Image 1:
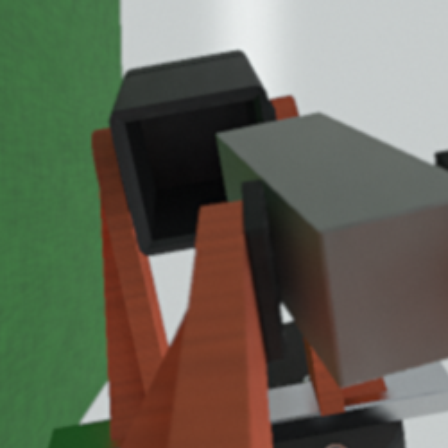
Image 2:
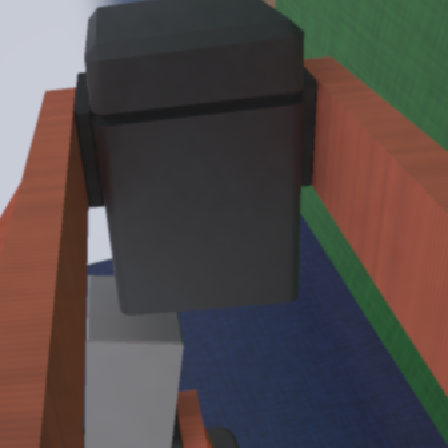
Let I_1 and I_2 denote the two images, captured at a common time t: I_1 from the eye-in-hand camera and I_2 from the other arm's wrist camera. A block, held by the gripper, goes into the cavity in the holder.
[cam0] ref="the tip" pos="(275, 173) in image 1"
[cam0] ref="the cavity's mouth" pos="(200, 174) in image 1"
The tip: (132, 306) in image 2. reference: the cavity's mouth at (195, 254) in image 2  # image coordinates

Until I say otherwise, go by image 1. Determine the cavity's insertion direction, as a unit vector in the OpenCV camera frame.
[-0.07, -0.40, 0.91]

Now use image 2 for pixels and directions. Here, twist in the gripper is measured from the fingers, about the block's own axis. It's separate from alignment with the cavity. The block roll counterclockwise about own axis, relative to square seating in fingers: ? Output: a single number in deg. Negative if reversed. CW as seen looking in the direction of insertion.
+0.5

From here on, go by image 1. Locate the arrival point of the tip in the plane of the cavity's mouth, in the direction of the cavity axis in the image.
(267, 153)

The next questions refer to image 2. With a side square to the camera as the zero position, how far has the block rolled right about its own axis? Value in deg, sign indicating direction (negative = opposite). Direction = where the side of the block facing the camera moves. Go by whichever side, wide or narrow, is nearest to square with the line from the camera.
+5.6

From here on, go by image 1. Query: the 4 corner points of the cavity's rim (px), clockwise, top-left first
(123, 124), (254, 100), (272, 221), (151, 243)

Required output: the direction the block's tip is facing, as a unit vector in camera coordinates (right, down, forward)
[-0.20, -0.32, 0.93]

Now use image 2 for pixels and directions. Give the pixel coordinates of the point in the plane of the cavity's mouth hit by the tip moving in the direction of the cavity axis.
(125, 254)

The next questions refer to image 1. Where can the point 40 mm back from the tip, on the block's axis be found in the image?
(373, 258)

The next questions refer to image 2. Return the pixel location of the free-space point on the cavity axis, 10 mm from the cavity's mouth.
(198, 301)

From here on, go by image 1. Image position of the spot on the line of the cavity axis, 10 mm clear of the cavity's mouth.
(202, 193)

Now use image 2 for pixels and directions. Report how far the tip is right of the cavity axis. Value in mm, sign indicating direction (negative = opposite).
-11.8

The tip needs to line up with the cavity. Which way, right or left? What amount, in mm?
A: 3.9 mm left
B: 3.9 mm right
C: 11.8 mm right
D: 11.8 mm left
C

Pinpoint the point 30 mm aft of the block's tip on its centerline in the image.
(125, 416)

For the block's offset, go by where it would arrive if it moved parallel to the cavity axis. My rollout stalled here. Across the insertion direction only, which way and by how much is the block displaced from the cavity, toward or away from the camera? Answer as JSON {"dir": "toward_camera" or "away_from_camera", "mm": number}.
{"dir": "away_from_camera", "mm": 1.1}

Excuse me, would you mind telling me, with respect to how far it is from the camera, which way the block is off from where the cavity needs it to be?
Too far from the camera

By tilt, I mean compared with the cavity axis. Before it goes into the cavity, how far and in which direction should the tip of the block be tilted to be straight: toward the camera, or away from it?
2.8° away from the camera

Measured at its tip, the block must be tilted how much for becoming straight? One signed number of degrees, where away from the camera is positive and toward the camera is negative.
+2.8°

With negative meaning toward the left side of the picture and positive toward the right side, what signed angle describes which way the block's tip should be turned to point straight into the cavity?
-8.5°

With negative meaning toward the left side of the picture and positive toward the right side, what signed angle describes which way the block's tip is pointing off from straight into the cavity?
+8.5°

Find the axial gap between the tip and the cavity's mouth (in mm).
11.3 mm

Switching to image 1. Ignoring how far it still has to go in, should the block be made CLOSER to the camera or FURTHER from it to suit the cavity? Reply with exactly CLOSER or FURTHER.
FURTHER

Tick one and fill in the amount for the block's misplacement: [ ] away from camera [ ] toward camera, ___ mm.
Toward camera, 0.7 mm

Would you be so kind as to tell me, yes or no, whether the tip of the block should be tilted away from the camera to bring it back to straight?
No

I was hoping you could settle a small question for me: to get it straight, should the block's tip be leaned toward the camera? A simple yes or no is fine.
Yes
